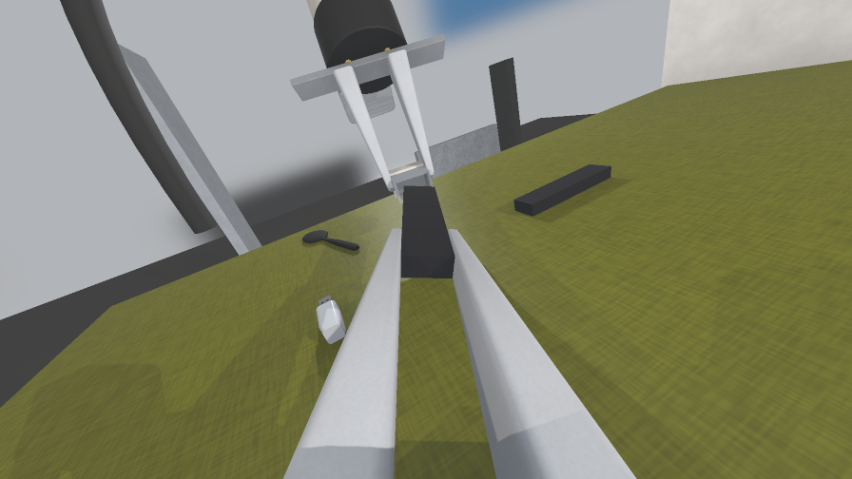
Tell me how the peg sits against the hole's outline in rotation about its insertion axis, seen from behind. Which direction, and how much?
Clockwise, 18 degrees
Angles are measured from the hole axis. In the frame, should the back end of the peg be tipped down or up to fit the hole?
up
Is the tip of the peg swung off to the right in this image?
Yes.
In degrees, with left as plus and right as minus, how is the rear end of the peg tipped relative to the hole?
+8°
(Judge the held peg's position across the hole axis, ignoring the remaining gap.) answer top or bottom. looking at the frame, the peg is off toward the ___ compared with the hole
top
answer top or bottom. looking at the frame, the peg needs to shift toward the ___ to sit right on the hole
bottom
